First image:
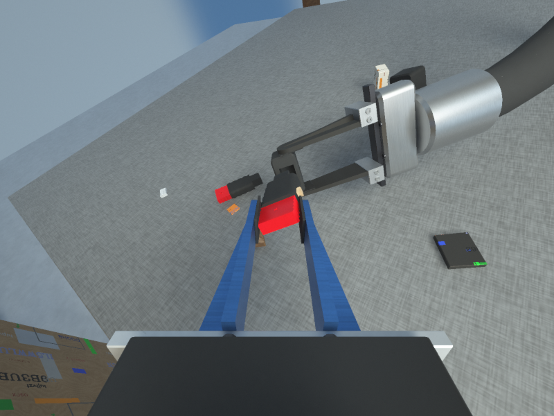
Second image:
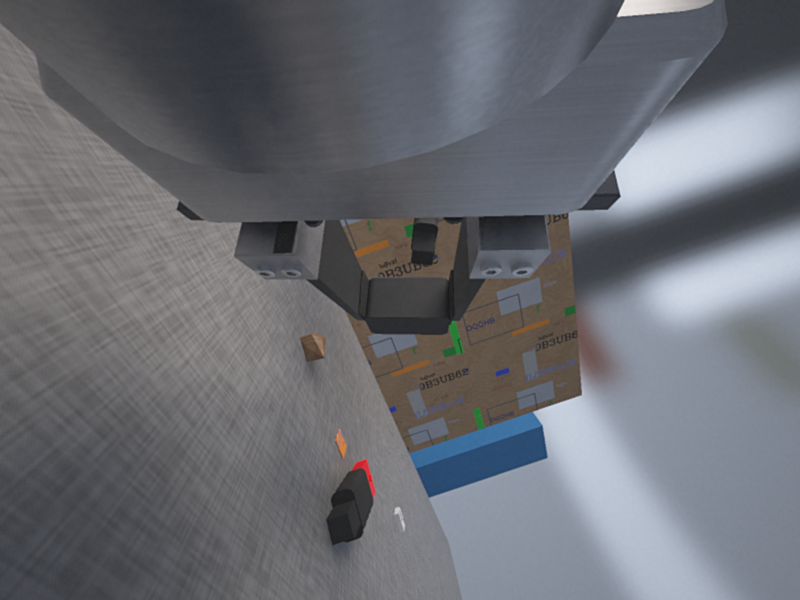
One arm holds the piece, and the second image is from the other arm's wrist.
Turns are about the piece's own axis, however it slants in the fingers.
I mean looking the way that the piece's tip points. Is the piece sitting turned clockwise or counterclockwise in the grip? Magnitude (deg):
Counterclockwise, 25°

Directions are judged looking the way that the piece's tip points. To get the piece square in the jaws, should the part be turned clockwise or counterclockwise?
Clockwise

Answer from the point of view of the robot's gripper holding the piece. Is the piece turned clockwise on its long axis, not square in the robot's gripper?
No
